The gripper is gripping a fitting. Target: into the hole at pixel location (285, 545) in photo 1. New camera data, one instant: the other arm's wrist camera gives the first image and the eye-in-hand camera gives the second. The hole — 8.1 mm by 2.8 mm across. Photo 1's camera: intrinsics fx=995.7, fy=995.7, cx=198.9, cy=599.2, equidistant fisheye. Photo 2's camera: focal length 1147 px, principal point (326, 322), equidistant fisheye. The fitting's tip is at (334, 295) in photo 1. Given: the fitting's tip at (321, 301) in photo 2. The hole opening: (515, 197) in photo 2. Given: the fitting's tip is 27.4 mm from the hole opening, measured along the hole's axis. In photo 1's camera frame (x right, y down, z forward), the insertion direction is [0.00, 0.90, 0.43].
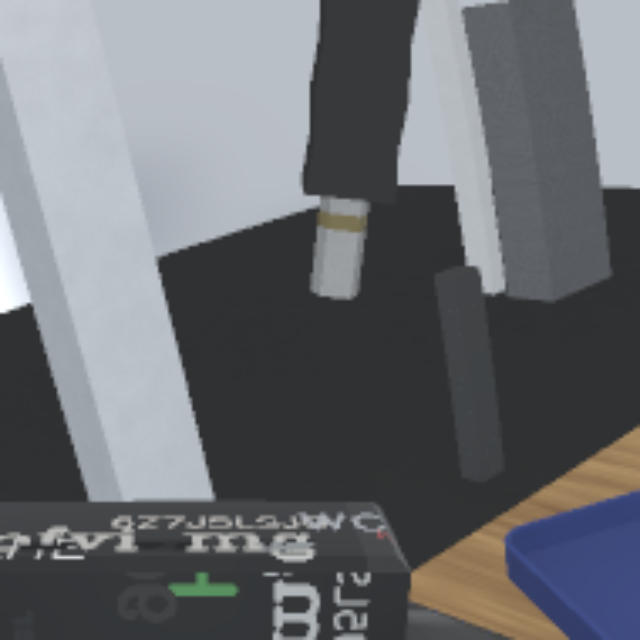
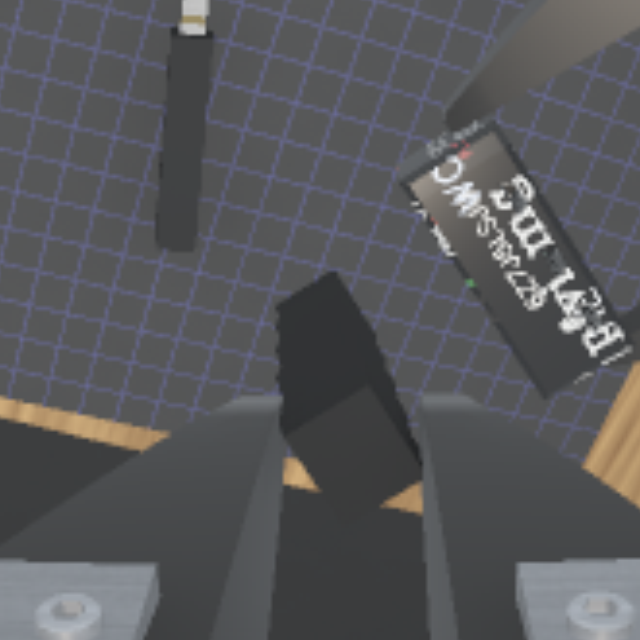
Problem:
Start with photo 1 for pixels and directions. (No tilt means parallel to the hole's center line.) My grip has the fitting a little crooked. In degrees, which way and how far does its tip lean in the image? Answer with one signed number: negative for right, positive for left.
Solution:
5°
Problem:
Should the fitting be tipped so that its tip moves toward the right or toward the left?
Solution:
Its tip should move toward the right.
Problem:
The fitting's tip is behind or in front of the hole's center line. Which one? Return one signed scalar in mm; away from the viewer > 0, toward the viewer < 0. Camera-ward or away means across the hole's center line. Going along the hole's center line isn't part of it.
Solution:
41.6
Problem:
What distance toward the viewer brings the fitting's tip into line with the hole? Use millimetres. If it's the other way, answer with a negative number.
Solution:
41.6
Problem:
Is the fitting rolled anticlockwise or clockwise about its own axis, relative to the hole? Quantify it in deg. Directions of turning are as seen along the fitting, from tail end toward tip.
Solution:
clockwise, 2 degrees
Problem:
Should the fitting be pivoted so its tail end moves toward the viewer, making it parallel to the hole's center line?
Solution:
no
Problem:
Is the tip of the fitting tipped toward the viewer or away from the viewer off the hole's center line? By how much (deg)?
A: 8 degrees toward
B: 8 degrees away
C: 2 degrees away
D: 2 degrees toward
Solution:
B
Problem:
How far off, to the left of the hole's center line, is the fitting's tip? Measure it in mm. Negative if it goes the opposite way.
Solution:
-5.8
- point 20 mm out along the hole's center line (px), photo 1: (290, 397)
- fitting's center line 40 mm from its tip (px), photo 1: (362, 52)
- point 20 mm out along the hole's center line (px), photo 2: (528, 221)
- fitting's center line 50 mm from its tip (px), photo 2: (336, 366)
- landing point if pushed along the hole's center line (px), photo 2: (326, 260)
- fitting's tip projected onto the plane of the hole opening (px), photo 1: (328, 454)
